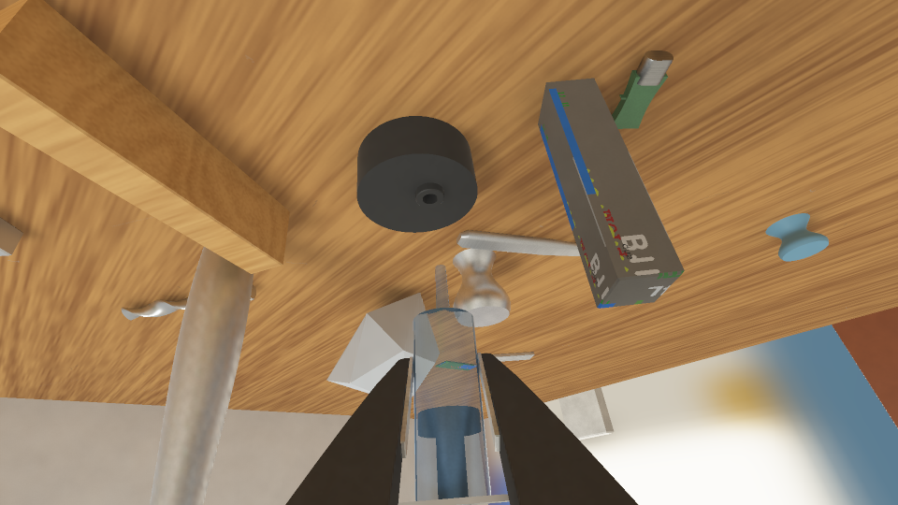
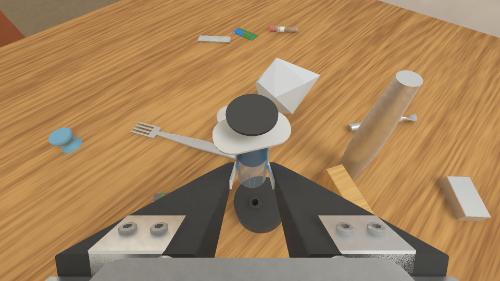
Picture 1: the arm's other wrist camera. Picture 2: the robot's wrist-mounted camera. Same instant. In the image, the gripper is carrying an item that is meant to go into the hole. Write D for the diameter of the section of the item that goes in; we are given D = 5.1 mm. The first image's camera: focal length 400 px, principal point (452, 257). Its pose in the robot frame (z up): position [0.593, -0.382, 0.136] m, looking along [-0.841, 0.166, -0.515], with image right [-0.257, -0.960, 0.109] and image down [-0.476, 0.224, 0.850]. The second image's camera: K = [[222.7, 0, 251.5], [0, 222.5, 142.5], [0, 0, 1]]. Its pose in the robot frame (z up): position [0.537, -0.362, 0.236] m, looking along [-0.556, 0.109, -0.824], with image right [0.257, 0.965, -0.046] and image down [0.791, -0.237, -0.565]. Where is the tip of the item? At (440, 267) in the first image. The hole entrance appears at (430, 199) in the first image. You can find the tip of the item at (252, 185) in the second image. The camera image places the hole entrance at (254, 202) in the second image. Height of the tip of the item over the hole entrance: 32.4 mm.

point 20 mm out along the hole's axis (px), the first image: (434, 237)
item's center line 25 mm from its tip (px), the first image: (443, 326)
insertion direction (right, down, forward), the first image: [-0.11, -0.85, 0.51]
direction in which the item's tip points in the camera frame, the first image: [-0.06, -0.84, 0.54]
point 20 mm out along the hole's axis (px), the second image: (254, 194)
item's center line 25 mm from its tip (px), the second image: (252, 173)
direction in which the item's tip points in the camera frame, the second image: [0.00, 0.55, 0.84]
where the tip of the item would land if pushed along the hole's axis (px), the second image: (253, 199)
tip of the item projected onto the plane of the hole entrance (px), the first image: (433, 203)

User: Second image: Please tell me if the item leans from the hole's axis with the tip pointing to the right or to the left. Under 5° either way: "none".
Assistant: none

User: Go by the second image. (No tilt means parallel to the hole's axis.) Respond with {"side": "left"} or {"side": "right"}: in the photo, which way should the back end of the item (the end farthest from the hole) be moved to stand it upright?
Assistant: {"side": "left"}

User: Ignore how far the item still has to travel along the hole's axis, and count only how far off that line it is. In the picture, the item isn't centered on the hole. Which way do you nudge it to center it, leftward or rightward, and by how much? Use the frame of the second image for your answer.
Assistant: Rightward, 1 mm

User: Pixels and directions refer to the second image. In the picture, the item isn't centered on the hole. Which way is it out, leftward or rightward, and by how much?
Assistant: Leftward, 1 mm

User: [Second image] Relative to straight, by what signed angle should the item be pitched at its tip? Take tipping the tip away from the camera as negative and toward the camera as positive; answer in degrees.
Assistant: +2°

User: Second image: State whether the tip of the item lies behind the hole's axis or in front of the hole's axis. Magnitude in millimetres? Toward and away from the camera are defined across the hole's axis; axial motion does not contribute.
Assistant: 3 mm behind

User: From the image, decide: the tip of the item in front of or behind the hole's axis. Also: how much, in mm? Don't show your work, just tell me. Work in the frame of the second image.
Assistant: 3 mm behind
